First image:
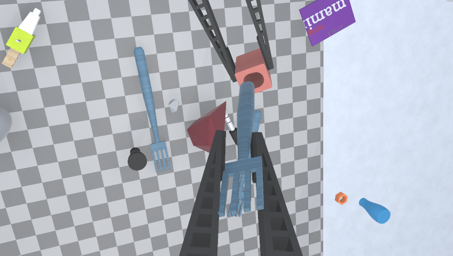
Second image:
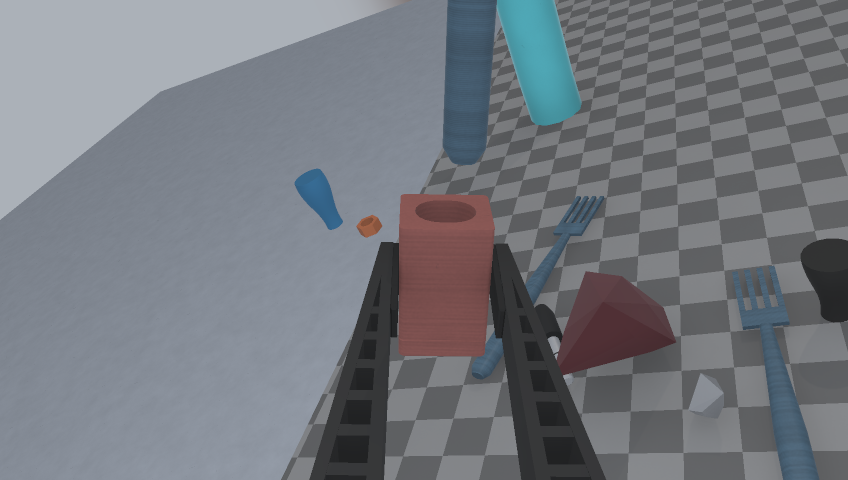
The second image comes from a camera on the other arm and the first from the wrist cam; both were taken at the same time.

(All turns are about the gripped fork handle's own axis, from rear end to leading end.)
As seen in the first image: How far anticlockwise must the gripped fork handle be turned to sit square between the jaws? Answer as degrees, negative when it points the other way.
-19
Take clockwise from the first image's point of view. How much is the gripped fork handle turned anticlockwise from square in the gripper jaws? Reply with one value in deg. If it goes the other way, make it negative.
19
